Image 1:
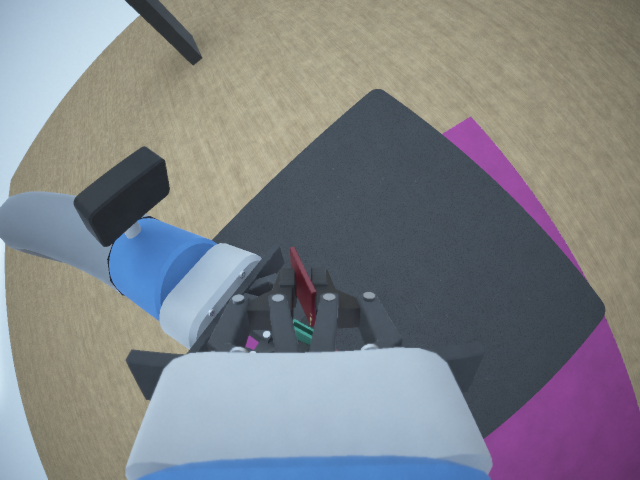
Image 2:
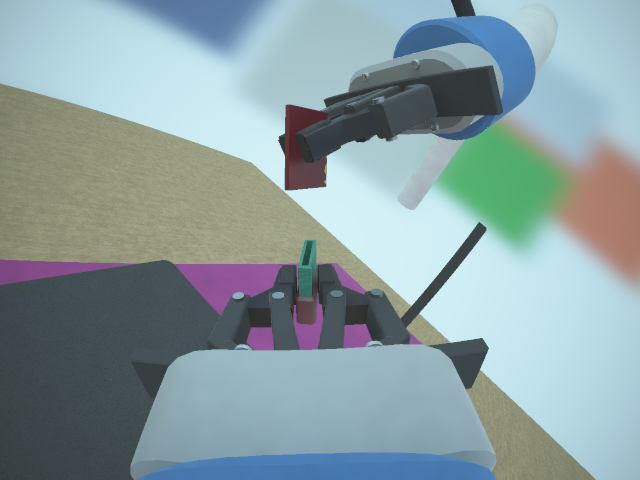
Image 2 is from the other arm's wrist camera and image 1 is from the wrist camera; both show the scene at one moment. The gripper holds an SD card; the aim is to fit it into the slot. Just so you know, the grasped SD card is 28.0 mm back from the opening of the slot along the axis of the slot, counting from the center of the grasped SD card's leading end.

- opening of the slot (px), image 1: (310, 332)
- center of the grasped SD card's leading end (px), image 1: (303, 305)
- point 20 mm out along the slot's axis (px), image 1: (306, 314)
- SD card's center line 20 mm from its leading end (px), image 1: (302, 284)
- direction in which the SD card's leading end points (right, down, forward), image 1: [-0.03, 0.64, 0.77]
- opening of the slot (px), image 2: (307, 252)
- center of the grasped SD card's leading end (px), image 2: (307, 188)
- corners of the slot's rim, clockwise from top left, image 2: (307, 240), (313, 241), (308, 265), (301, 265)
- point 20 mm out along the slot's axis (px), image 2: (306, 207)
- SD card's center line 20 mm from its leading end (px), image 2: (307, 138)
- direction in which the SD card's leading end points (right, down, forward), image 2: [-0.01, 0.97, 0.24]
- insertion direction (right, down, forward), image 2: [0.01, 0.92, 0.39]
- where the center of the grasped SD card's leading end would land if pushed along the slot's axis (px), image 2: (308, 252)
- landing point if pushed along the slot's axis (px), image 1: (310, 333)

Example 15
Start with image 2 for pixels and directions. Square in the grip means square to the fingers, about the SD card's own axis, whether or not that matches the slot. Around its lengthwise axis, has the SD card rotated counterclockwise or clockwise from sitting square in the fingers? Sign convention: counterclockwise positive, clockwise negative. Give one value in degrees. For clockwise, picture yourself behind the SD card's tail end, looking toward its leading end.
21

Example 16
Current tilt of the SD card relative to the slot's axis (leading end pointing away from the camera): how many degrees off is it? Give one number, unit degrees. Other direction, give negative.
-9

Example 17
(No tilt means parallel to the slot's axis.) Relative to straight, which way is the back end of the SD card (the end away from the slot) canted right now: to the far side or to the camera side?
Far side

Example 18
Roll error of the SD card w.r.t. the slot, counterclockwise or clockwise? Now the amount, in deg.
33 degrees clockwise
